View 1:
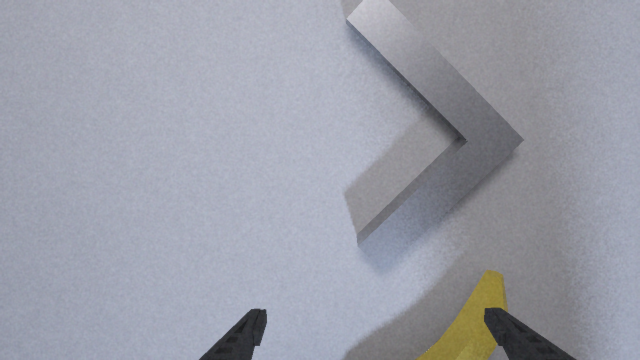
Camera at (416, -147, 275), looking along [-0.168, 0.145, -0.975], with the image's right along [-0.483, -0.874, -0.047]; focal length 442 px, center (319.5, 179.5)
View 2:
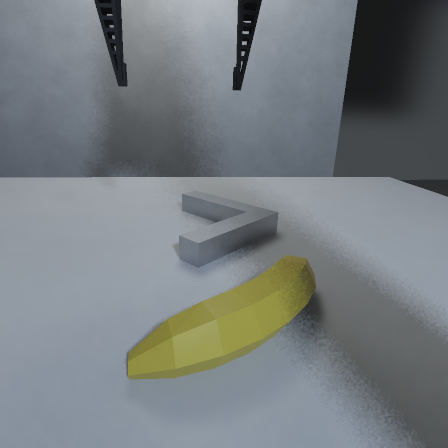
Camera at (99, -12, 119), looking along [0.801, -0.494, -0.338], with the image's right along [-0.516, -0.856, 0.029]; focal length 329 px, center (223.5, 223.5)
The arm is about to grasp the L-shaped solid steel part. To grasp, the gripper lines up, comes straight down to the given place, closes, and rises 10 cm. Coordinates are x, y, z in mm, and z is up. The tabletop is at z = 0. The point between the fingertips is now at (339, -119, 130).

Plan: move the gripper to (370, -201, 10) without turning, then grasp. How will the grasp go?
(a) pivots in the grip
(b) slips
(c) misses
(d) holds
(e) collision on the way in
a

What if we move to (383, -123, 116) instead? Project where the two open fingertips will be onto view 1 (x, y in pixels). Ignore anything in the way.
(223, 194) and (430, 190)

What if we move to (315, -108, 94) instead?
(286, 327) and (458, 326)

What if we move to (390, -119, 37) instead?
(248, 152) and (389, 149)

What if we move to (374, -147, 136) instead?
(284, 200) and (525, 196)
